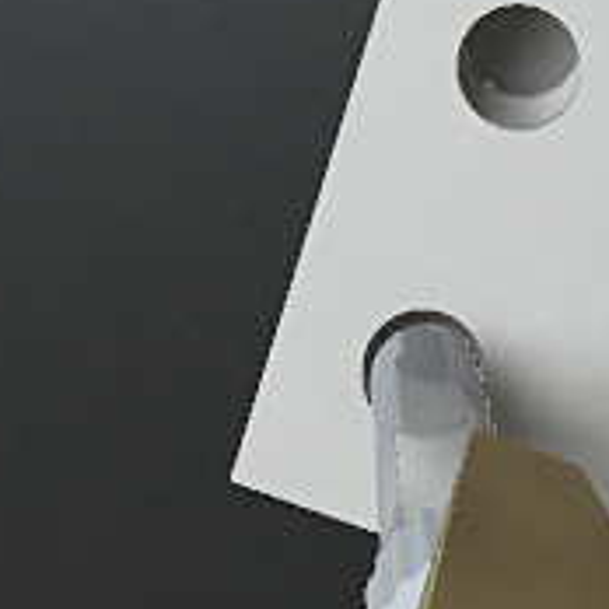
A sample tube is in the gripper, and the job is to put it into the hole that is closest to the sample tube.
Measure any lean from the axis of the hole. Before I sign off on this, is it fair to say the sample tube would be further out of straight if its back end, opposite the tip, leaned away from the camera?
No
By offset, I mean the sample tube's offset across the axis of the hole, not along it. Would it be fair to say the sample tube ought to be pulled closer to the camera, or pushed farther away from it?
pushed
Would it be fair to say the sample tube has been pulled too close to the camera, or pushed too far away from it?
pulled
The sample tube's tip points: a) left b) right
a
